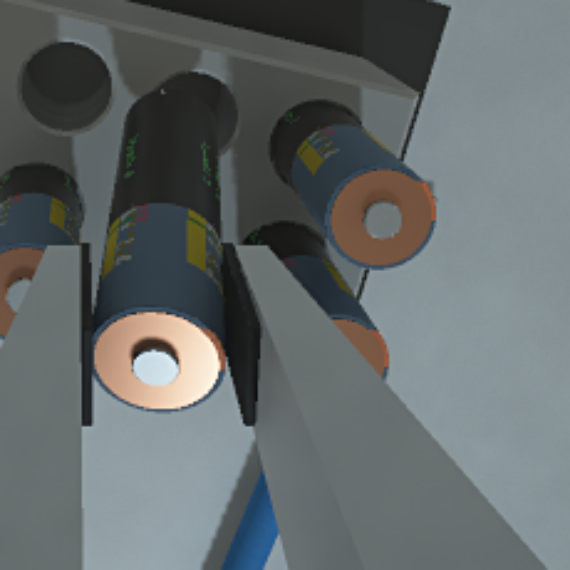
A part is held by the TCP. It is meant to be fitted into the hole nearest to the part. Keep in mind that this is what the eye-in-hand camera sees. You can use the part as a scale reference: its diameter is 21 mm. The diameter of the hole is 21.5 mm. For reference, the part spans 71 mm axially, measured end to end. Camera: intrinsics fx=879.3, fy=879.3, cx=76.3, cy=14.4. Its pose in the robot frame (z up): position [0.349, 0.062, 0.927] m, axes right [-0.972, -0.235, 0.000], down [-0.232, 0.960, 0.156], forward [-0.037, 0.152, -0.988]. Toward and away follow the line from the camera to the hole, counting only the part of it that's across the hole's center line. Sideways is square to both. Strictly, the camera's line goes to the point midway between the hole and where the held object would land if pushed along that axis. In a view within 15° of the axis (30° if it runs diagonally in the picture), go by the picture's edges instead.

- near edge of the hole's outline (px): (175, 76)
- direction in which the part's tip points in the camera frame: [0.13, -0.38, 0.91]
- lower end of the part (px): (170, 129)
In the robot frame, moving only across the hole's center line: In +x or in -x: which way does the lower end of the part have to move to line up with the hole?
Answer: -x
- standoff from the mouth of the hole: 10 mm
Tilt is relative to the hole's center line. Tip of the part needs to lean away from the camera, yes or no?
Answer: Yes
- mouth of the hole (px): (193, 117)
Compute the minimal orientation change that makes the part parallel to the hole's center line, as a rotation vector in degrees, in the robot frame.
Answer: [15, -4, 0]
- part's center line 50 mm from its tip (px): (161, 275)
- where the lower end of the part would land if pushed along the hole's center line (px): (166, 117)
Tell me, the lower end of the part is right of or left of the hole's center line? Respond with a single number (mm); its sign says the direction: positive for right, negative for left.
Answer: -6
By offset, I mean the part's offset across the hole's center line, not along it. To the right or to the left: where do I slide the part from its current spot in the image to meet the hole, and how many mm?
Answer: To the right, 6 mm
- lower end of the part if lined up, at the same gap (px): (198, 129)
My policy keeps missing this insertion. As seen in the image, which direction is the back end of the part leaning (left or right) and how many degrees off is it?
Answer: Left, 12 degrees
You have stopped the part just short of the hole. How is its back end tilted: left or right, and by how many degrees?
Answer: Left, 12°
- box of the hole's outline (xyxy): [147, 73, 238, 161]
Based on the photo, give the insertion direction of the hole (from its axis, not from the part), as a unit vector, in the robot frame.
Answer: [0.00, 0.00, -1.00]
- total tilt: 16 degrees
